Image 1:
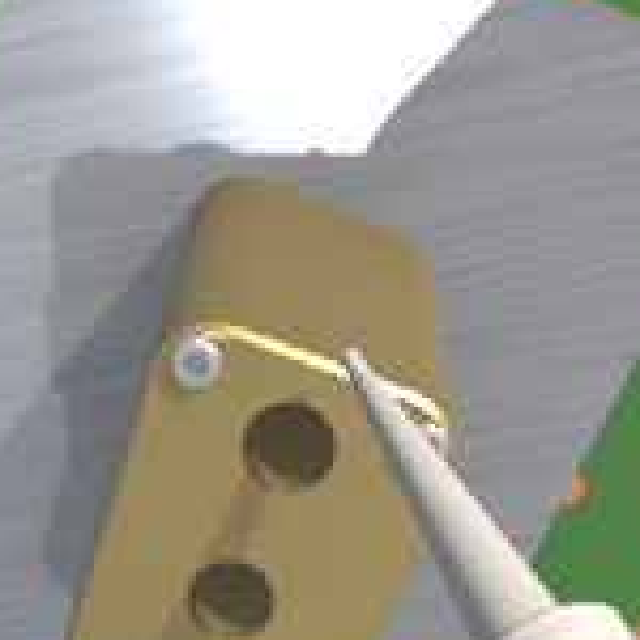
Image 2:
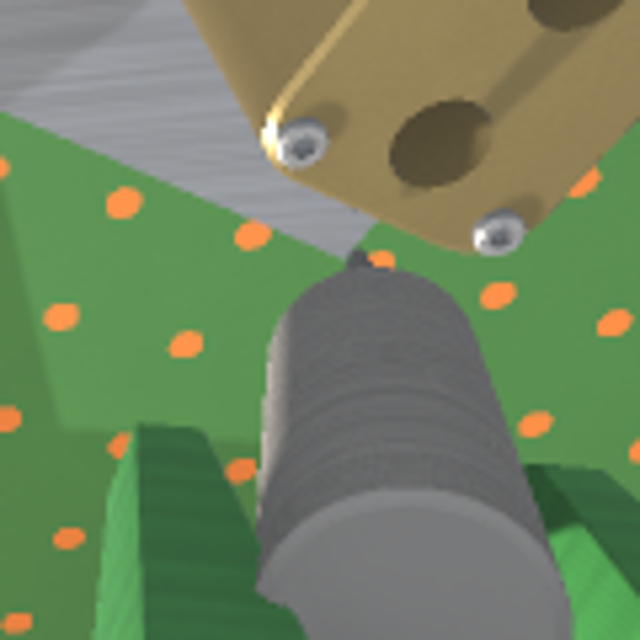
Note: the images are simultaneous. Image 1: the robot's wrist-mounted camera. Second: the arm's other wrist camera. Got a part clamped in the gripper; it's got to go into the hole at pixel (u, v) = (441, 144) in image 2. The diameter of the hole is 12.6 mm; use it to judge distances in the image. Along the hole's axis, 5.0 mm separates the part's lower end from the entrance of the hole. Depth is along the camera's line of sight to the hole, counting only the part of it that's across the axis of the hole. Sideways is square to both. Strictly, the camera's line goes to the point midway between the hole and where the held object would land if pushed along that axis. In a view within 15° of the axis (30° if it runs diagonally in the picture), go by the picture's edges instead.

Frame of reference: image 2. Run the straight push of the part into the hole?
Not yet. Tilt the part's rear end 3 deg right and 31 deg farther from the camera, pivoting on its tip. Move the part 15 mm right and 5 mm closer to the camera. Then slide it straight in.
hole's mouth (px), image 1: [288, 448]
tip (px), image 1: [348, 355]
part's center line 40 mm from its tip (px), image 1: [488, 582]
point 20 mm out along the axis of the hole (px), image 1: [284, 512]
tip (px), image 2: [357, 257]
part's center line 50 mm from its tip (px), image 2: [370, 355]
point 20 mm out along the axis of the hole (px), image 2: [506, 238]
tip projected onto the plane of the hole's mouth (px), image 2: [344, 234]
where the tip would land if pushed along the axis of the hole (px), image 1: [348, 342]

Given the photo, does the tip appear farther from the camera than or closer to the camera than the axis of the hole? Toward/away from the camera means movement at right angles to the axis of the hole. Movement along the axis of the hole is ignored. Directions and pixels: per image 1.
closer

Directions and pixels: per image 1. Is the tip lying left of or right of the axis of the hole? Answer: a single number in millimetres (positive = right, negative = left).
+7

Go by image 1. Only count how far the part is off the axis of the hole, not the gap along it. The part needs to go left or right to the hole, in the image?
Left

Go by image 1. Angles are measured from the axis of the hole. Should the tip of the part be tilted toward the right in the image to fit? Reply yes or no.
yes
